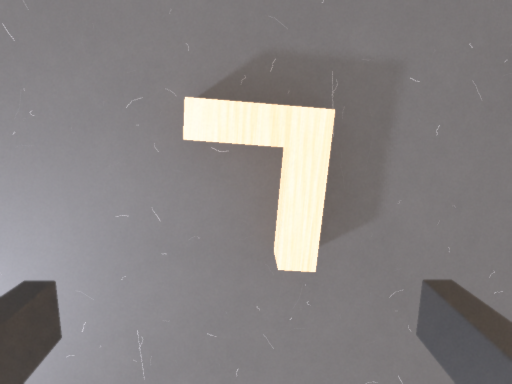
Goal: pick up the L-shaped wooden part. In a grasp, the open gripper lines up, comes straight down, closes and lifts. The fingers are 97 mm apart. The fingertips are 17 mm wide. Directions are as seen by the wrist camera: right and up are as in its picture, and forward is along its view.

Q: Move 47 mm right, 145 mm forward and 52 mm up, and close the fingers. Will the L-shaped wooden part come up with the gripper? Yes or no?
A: Yes

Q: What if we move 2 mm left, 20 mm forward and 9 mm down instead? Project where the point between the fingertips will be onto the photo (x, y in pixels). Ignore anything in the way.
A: (237, 315)

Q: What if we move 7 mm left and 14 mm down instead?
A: (215, 359)

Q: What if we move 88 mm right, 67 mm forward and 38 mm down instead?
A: (438, 343)

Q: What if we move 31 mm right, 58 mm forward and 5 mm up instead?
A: (317, 254)

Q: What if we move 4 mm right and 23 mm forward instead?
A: (256, 286)

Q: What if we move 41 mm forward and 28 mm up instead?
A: (246, 202)

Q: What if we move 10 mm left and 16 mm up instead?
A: (205, 250)

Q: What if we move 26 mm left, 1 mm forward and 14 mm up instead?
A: (147, 258)
